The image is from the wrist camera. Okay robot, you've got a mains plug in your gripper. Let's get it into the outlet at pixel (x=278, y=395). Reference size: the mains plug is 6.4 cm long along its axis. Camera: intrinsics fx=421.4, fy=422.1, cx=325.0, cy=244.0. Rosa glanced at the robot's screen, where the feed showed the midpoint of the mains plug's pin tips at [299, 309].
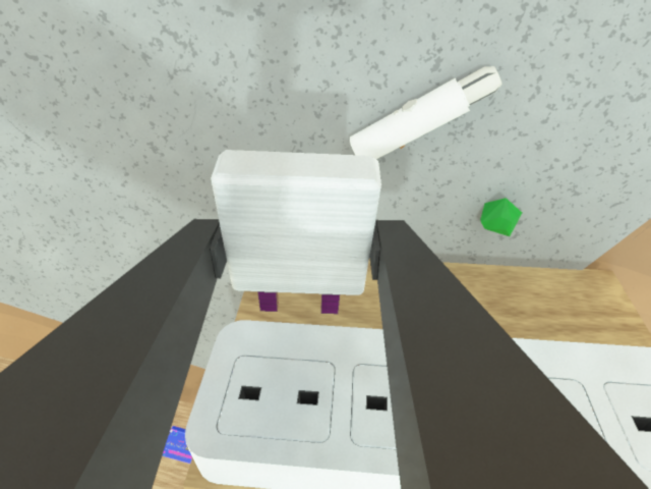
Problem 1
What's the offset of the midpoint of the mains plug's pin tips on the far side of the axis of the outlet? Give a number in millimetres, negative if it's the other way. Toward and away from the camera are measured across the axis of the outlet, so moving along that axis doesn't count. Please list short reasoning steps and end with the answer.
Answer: Leading end at [299, 309], outlet at [278, 395]
Gap along the axis ≈ 27.1 mm
Pushed straight in, it lands at [302, 352]
Its miss has a component of 39.4 px further from the camera
Scale that way ≈ 2.25 px/mm
Offset = 39.4 / 2.25 = 17.5 mm
=> 17.5

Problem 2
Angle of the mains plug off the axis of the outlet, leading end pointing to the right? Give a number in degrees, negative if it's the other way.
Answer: -2

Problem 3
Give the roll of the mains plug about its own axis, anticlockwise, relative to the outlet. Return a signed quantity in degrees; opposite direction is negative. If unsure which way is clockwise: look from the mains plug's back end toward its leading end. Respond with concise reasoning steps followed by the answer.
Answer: Across its leading end, its midline runs from [260, 307] to [338, 310]
Matched to the outlet, that would run from [261, 305] to [337, 312]
So it's rolled about 4° anticlockwise
=> 4

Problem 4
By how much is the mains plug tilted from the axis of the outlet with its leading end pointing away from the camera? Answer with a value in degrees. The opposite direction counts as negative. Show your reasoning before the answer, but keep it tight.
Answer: If it were straight, the mains plug would be seen about 40° from end-on
It's seen about 35° from end-on
Its back end leans 40 - 35 = 5° nearer to the camera, so its leading end points further from the camera
=> 5
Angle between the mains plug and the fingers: 78°
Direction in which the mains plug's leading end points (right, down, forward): [-0.04, 0.69, 0.72]
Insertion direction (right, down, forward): [0.00, 0.75, 0.66]
